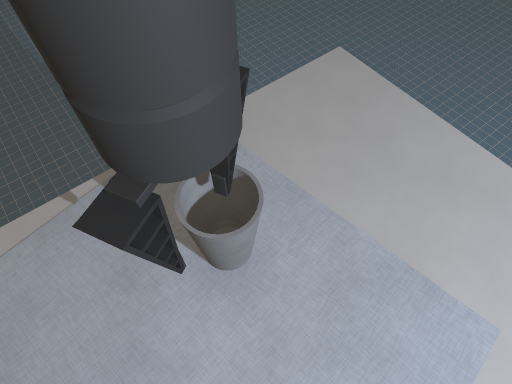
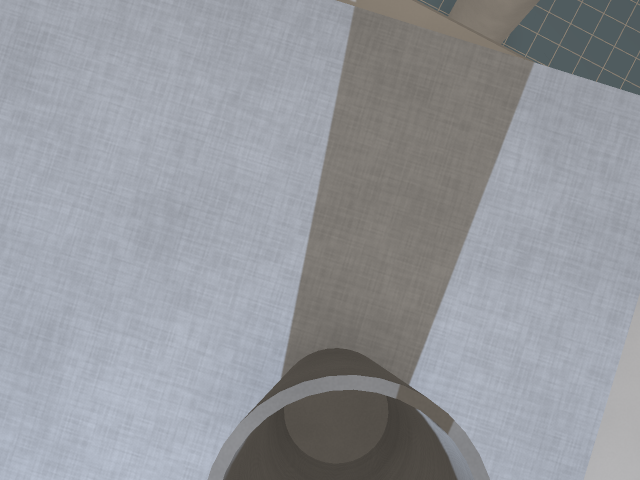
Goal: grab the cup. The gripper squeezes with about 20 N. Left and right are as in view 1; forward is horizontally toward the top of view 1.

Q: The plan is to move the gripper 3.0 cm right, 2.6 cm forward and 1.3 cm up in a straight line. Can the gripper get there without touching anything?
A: Yes.
